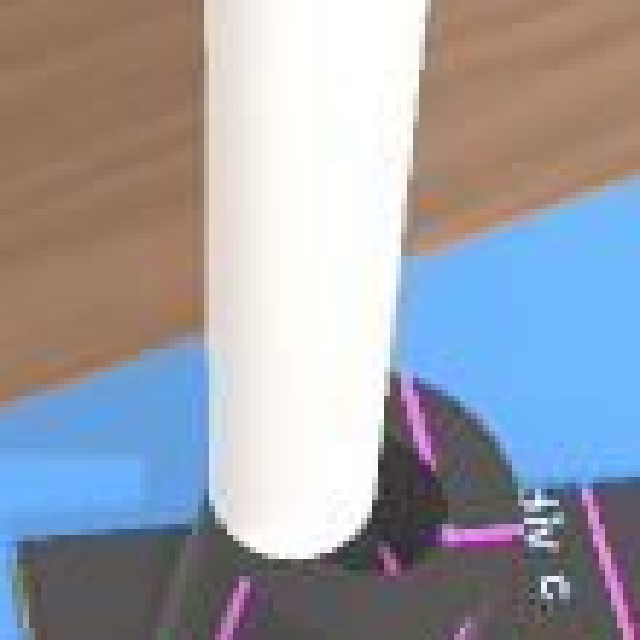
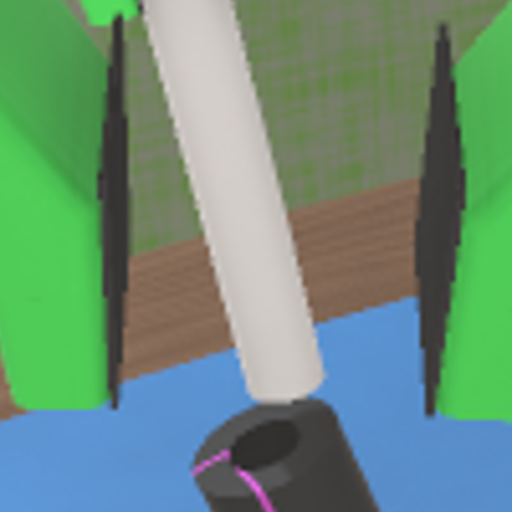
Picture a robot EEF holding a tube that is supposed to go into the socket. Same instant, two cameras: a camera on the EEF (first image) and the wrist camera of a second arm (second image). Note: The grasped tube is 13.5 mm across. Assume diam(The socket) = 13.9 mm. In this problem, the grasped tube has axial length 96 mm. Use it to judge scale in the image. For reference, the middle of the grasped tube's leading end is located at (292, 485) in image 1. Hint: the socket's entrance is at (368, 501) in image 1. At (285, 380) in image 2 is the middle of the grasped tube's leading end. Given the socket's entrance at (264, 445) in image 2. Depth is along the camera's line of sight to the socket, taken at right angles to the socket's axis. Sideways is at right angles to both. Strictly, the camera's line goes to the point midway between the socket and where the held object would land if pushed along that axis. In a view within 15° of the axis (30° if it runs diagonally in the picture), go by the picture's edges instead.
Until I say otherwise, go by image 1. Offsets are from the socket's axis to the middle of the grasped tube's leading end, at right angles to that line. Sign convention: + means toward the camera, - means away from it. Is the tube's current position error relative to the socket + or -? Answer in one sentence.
The error is +.

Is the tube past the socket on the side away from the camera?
No

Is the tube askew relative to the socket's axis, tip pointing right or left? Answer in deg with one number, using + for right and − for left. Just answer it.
9

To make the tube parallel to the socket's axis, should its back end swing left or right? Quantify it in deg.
Right, 9 degrees

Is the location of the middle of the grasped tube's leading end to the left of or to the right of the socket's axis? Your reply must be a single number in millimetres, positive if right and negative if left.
-6.4

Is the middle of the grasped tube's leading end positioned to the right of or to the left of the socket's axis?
Left

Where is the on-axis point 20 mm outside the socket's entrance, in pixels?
(423, 377)

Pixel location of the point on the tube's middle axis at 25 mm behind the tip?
(300, 307)

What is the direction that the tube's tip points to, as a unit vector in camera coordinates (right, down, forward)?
[0.00, 0.44, 0.90]

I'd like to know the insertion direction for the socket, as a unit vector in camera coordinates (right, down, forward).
[-0.17, 0.42, 0.89]

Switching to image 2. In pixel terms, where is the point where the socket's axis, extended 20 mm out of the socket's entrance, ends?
(219, 356)

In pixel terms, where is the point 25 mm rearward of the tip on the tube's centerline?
(254, 258)

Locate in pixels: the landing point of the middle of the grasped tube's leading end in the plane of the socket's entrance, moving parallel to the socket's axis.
(302, 415)

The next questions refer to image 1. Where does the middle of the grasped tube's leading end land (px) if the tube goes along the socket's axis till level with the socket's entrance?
(274, 531)
